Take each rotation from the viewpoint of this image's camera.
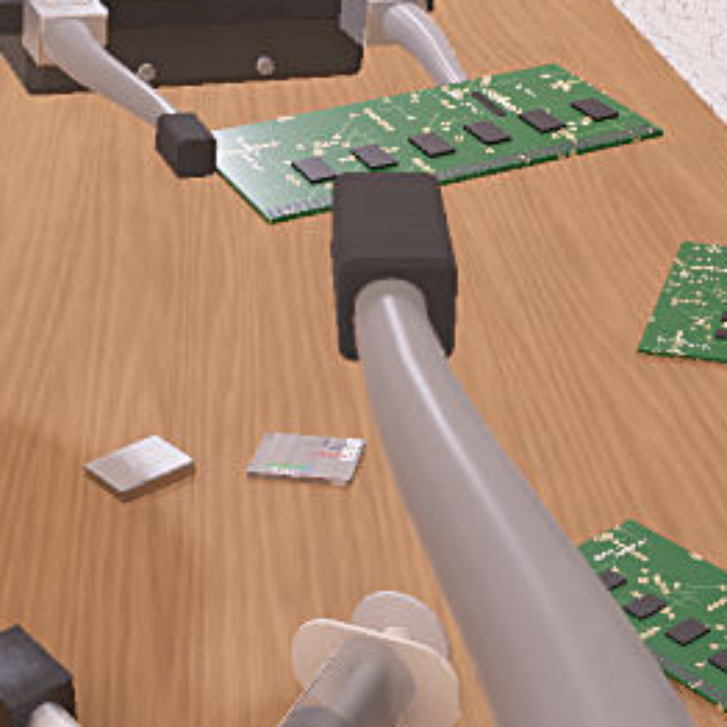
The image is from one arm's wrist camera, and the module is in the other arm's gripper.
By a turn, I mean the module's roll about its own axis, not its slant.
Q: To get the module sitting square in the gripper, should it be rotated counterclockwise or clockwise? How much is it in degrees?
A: 6° clockwise
